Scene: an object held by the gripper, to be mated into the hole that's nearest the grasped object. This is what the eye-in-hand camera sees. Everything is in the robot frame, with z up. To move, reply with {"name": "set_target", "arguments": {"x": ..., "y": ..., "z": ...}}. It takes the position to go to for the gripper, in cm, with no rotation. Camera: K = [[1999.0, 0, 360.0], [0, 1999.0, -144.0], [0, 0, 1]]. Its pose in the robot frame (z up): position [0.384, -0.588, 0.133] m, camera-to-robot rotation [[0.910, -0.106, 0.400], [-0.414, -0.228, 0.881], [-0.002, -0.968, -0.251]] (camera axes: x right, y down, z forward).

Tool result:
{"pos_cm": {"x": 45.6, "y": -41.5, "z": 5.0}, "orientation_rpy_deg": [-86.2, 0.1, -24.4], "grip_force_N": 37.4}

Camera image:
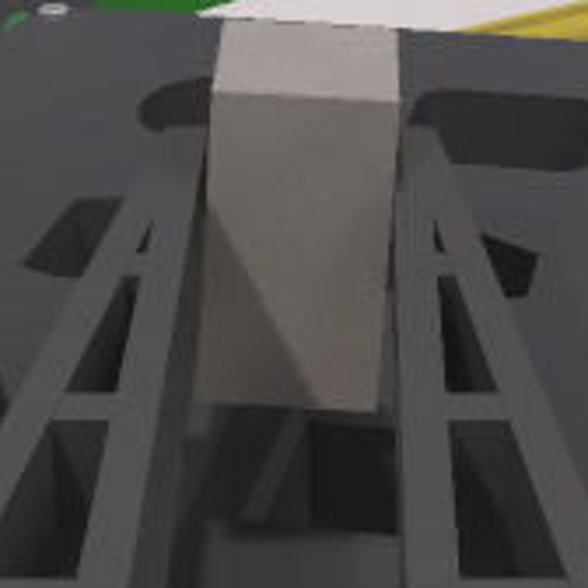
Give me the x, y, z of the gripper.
{"x": 45.6, "y": -41.5, "z": 5.0}

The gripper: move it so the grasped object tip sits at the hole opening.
{"name": "set_target", "arguments": {"x": 46.2, "y": -42.4, "z": 4.1}}

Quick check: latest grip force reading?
37.4 N
